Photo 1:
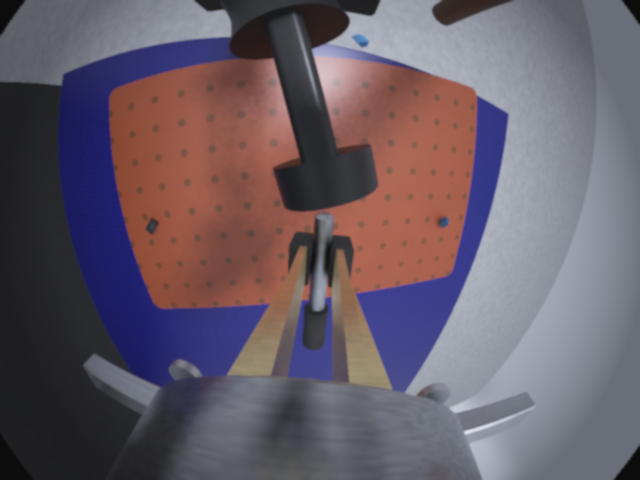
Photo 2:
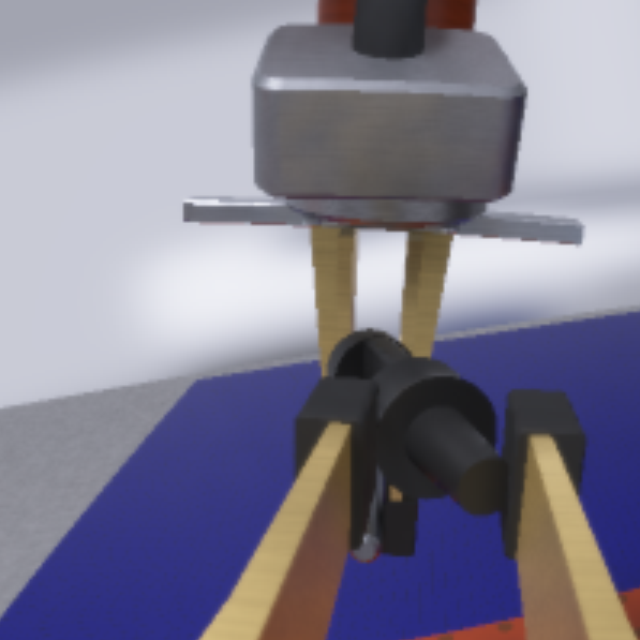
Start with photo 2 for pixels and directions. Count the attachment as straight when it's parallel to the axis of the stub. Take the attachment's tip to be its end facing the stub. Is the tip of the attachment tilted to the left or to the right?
The tip is tilted to the left.
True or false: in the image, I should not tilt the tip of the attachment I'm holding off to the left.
True
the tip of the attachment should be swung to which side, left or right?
right
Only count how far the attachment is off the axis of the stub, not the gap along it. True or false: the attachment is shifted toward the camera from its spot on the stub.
True
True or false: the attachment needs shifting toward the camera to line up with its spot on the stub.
False
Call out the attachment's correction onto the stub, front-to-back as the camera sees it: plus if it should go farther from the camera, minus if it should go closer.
+62.6 mm
